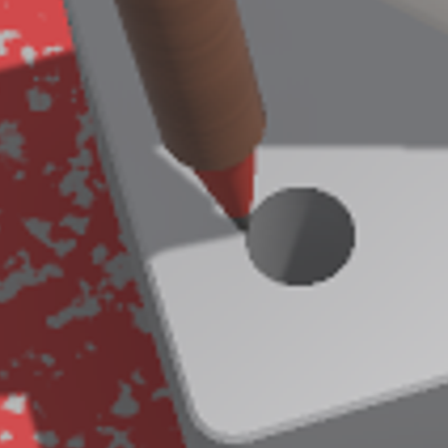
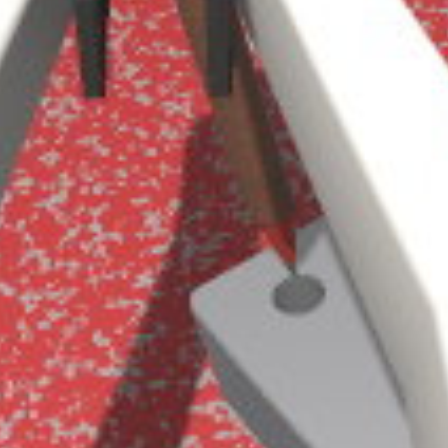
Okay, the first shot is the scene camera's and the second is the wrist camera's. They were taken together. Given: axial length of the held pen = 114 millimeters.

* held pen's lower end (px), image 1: (244, 228)
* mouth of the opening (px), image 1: (300, 236)
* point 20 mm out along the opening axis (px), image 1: (285, 99)
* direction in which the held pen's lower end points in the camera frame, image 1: [0.07, 0.39, 0.92]
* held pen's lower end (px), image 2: (294, 274)
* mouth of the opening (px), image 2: (298, 294)
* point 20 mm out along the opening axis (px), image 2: (280, 219)
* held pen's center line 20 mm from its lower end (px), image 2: (267, 194)
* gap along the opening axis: 0.2 mm
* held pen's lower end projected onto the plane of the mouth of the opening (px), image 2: (294, 274)
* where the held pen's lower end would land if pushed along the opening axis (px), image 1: (245, 229)
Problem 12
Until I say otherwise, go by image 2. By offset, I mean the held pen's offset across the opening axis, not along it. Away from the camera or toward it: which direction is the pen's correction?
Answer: Toward the camera.
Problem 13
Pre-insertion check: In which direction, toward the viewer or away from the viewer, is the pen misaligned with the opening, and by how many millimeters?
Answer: Away from the viewer, 4.1 mm
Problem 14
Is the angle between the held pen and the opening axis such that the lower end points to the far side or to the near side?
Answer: near side
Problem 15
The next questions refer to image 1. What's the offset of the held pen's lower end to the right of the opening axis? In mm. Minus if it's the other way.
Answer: -3.9
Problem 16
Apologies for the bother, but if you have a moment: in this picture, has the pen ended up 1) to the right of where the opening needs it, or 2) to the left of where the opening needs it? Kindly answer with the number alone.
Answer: 2
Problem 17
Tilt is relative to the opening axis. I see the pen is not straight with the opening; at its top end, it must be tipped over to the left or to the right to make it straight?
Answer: It must be tipped to the right.
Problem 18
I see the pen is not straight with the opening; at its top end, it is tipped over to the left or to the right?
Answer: It is tipped to the left.
